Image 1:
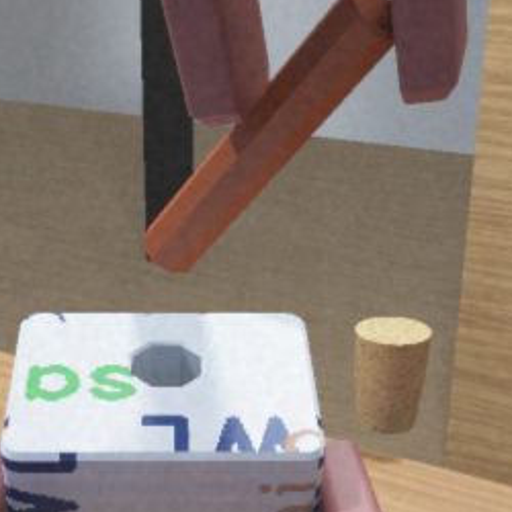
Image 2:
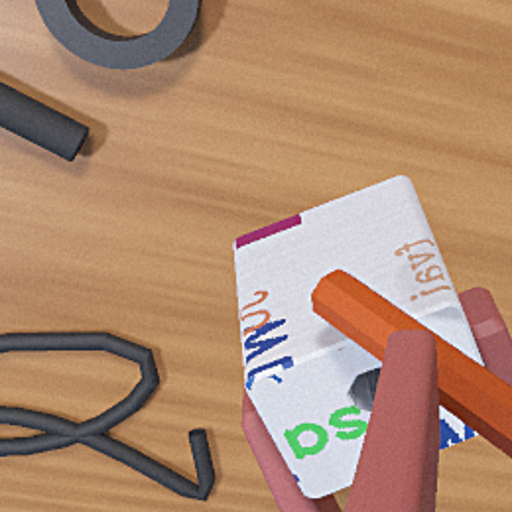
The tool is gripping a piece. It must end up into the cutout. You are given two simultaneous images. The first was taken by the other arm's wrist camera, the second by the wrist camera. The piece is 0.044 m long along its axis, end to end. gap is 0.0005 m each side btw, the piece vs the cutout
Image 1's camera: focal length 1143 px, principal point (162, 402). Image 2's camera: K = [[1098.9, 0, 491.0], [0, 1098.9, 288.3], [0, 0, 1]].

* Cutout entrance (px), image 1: (166, 363)
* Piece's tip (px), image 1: (166, 251)
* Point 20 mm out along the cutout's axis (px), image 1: (167, 211)
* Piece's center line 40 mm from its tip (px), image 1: (354, 35)
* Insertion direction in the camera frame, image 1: [0.00, 0.78, 0.62]
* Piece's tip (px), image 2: (329, 290)
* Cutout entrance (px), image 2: (377, 392)
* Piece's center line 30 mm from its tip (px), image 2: (480, 398)
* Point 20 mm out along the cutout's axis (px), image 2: (398, 476)
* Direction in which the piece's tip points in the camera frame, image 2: [-0.73, -0.47, 0.50]
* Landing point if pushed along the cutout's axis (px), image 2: (327, 283)
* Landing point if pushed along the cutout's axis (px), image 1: (166, 264)

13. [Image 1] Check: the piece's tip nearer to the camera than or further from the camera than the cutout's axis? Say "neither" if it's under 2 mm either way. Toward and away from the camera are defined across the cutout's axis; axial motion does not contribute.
Further

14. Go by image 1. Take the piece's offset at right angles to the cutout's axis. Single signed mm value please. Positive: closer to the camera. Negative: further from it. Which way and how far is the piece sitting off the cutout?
-21.7

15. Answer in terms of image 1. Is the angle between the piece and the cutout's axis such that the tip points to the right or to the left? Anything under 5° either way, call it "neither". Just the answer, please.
Left

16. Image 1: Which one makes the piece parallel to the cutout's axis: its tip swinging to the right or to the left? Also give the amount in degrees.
Right, 29°

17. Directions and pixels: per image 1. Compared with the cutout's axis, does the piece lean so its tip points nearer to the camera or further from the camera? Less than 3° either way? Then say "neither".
Further

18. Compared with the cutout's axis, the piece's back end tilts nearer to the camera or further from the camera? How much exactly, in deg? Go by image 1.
Nearer, 19°

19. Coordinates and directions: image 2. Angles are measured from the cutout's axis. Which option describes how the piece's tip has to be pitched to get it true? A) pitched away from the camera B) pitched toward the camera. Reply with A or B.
A
